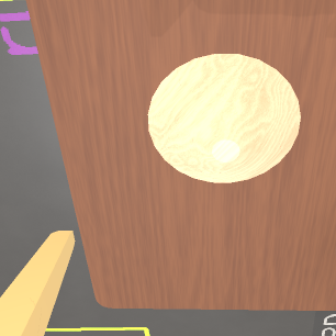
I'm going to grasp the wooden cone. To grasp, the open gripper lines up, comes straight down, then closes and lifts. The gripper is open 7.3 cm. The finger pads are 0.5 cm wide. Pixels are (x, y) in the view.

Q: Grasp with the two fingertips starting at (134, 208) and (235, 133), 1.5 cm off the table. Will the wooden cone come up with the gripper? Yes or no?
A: No
